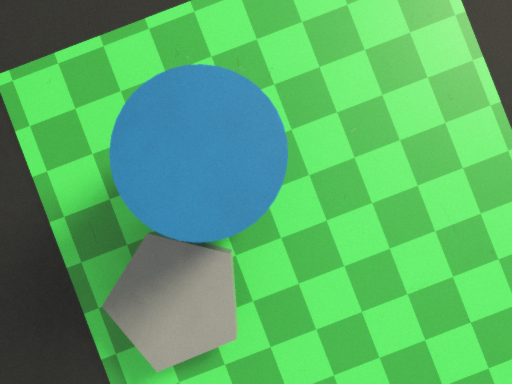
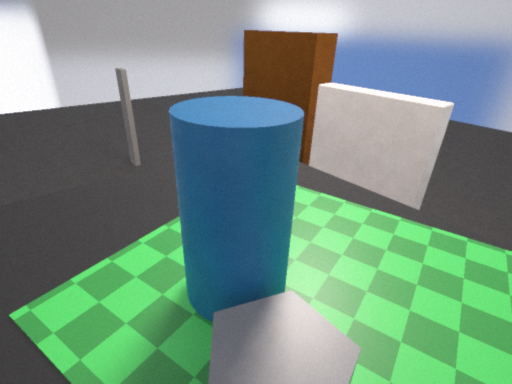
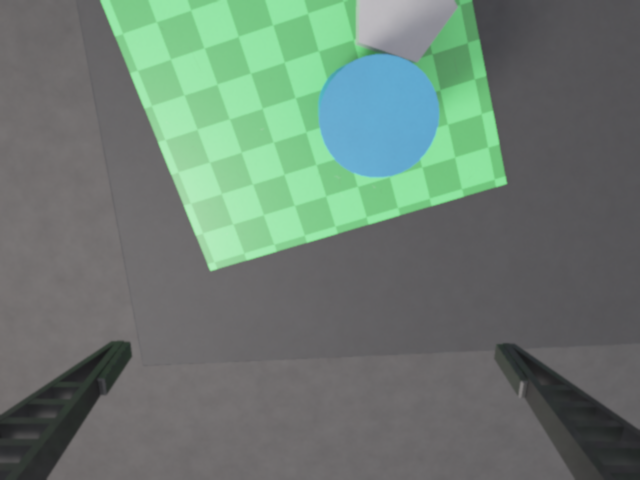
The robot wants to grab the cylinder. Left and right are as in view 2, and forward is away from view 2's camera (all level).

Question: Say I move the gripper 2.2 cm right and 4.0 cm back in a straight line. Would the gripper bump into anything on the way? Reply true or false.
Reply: false
